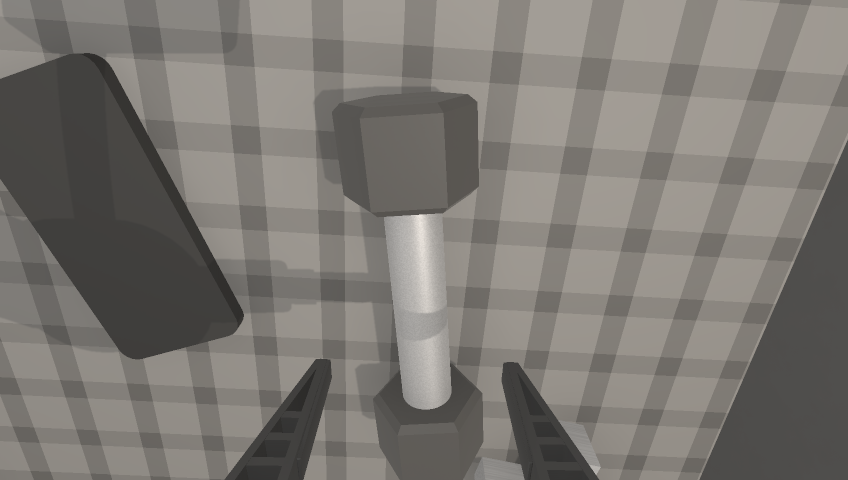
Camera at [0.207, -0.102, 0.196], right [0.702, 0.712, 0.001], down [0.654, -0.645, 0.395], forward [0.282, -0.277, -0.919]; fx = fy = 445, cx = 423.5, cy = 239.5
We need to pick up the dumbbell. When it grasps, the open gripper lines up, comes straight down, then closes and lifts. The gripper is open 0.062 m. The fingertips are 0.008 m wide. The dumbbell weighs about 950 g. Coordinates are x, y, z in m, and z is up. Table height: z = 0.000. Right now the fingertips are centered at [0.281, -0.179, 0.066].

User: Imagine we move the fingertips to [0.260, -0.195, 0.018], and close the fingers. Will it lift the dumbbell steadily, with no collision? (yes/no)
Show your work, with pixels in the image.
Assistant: Open fingertips: [291, 292] and [426, 295]
Their height above the table: 0.018 m
Way in: a finger hits the dumbbell at [427, 323].
Answer: no

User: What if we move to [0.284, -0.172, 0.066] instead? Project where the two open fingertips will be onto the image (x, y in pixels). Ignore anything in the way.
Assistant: [349, 361] and [521, 364]

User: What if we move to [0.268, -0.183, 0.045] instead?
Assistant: [307, 320] and [462, 323]

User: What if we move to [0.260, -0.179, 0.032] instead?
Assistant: [307, 285] and [455, 288]

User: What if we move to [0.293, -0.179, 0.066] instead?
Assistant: [356, 386] and [523, 389]
